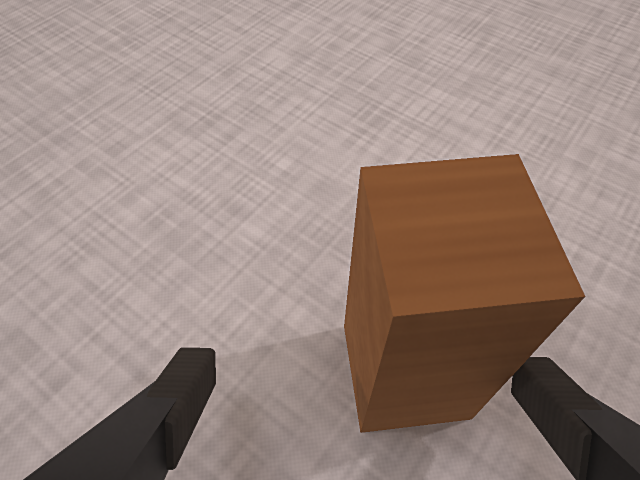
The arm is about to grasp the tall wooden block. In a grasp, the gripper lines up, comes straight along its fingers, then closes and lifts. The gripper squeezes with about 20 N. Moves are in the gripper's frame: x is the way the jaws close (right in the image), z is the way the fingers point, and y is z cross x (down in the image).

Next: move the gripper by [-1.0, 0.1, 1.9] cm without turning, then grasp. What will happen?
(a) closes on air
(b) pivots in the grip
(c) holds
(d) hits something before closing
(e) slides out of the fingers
d
